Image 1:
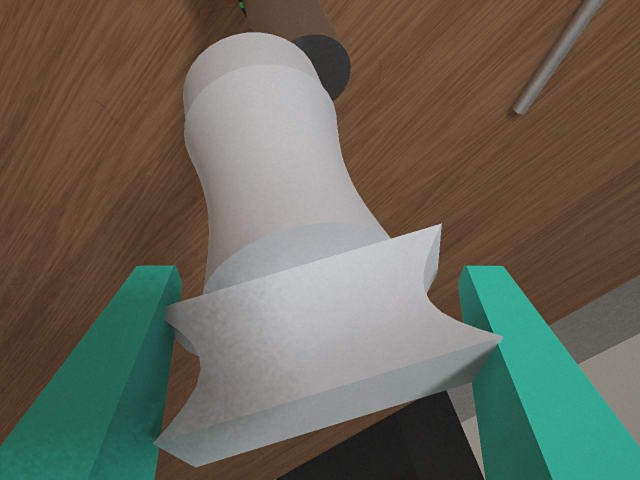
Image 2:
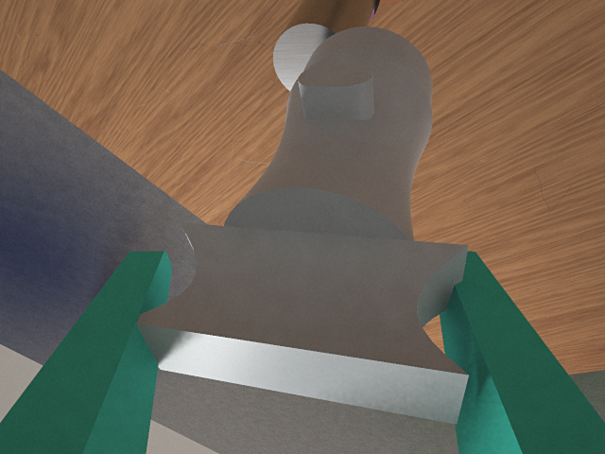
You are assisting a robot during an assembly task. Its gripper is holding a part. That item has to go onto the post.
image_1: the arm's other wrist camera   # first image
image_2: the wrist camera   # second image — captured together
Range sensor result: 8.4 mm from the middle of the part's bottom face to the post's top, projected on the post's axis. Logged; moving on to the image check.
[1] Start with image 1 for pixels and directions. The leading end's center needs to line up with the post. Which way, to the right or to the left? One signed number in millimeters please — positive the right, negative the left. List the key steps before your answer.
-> Leading end at [253, 97], post at [310, 75]
Gap along the axis ≈ 8.4 mm
Pushed straight on, it lands at [248, 80]
Its miss has a component of 60.0 px to the left
Scale that way ≈ 3.65 px/mm
Offset = 60.0 / 3.65 = 16.4 mm
=> 16.4

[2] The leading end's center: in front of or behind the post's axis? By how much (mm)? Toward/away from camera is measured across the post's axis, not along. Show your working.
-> Image 1: leading end at [253, 97], post at [310, 75]
Image 2: leading end at [365, 90], post at [311, 64]
Let g be the gap along the axis, d the offset away from image 1's camera, and s the offset to the right in image 1
s ≈ -16.4 mm
In image 1 it looks -1.0 mm out along the axis: 0.56 g + 0.82 d + 0.09 s = -1.0
In image 2 it looks -0.6 mm out along the axis: 0.5 g - 0.7 d + 0.51 s = -0.6
Solving: g = 8.4 mm, d = -5.1 mm
=> 5.1 mm in front
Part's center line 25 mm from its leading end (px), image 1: [270, 161]
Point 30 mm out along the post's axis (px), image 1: [338, 143]
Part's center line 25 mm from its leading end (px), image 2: [350, 145]
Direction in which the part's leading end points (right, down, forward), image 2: [0.24, -0.72, 0.65]
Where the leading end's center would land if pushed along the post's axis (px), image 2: [370, 75]

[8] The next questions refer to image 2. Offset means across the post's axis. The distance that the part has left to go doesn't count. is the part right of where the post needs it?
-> yes

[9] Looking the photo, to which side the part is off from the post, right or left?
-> Right
